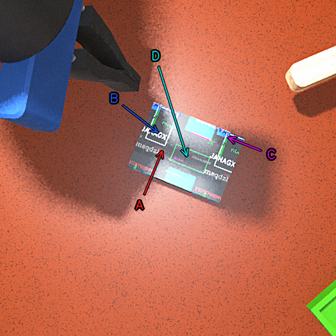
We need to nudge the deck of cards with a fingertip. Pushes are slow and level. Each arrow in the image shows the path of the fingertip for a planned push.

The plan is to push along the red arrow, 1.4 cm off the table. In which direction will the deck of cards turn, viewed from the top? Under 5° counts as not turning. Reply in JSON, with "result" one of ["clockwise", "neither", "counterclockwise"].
{"result": "clockwise"}
